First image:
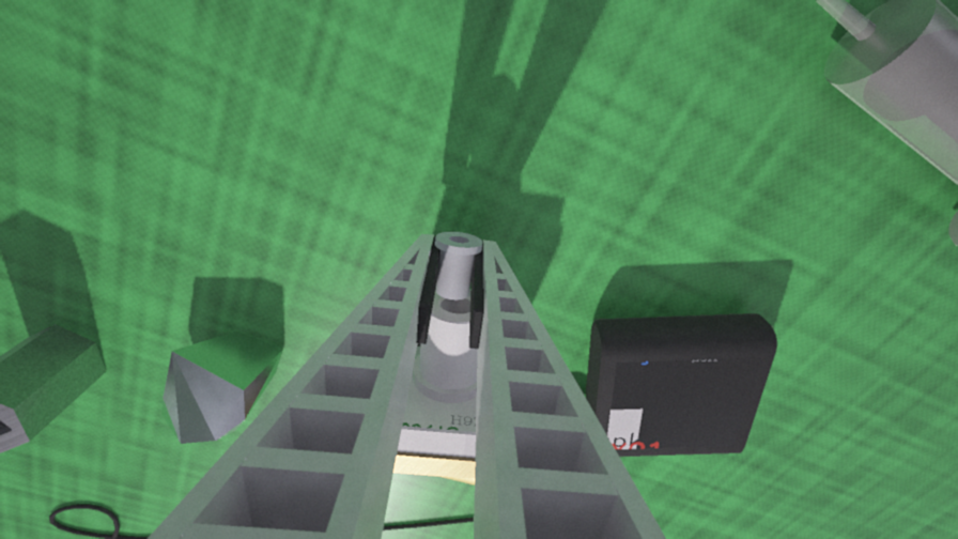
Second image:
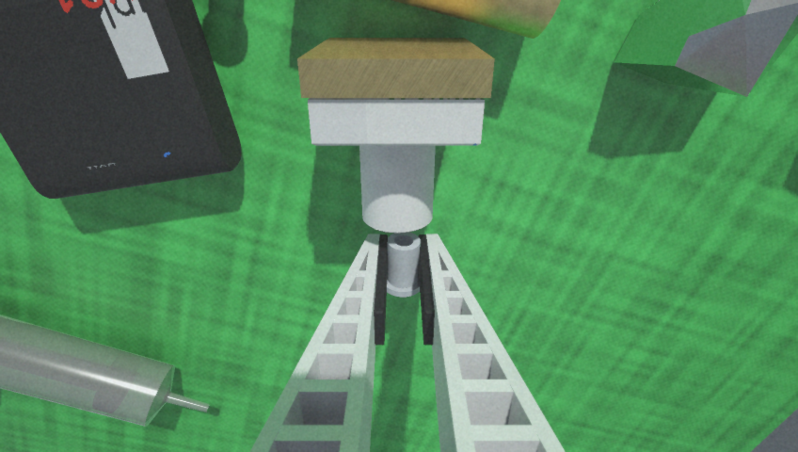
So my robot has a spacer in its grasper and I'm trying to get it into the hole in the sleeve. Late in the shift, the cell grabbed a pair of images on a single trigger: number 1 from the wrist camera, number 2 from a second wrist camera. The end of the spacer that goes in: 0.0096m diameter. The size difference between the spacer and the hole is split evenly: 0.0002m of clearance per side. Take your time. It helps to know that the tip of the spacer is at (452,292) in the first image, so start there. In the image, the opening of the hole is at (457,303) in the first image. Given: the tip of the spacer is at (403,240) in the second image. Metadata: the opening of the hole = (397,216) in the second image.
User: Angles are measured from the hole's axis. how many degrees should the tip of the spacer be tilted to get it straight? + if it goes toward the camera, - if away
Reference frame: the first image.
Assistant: -6°

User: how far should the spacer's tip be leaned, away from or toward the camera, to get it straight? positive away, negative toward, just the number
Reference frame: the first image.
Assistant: +6°
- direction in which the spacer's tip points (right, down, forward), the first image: [-0.14, 0.92, 0.37]
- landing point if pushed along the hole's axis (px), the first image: (450,309)
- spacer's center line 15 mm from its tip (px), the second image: (402,279)
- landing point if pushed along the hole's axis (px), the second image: (404,222)
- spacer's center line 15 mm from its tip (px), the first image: (458,243)

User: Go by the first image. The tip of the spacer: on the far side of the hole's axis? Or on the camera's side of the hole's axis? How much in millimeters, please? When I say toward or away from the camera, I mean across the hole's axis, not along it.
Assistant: camera's side, 3.8 mm
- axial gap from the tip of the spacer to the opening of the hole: 6.0 mm
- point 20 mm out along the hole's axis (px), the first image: (464,243)
